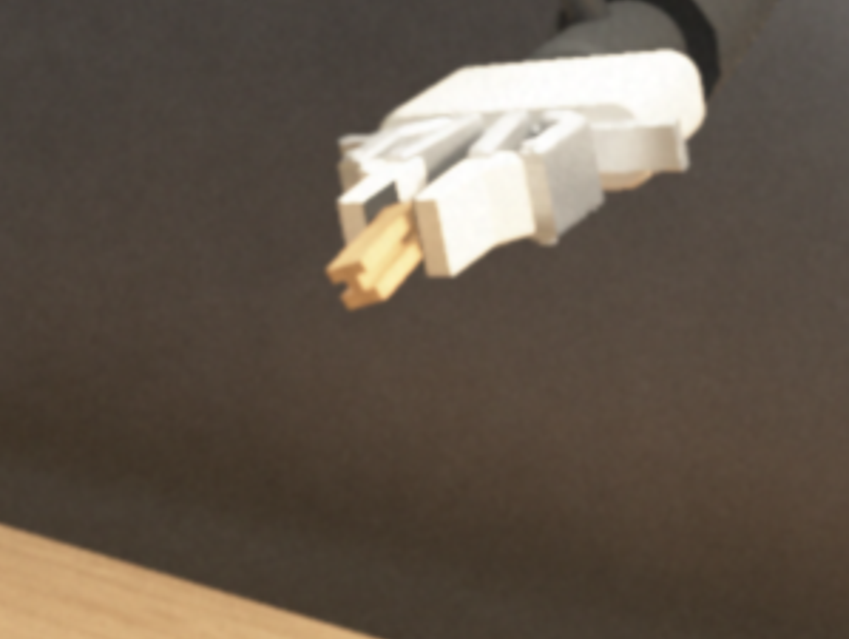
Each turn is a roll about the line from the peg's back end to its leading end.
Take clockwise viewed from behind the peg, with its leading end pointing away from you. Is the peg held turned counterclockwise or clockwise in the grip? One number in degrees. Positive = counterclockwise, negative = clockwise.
-16
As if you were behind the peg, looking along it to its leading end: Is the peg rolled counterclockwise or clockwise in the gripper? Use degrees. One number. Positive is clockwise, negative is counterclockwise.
+16
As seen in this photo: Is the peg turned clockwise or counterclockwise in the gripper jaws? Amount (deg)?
Counterclockwise, 16°
